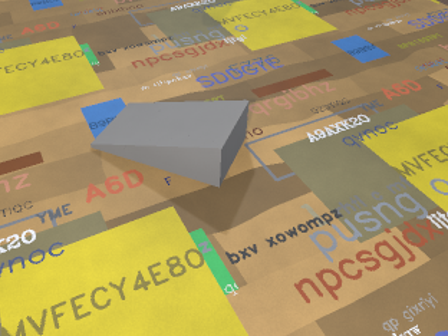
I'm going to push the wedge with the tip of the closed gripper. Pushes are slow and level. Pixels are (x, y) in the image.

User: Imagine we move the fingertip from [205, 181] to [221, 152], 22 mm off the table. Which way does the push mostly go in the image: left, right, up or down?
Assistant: up

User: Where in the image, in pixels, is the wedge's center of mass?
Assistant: [185, 135]

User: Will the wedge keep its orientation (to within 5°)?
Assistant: No.
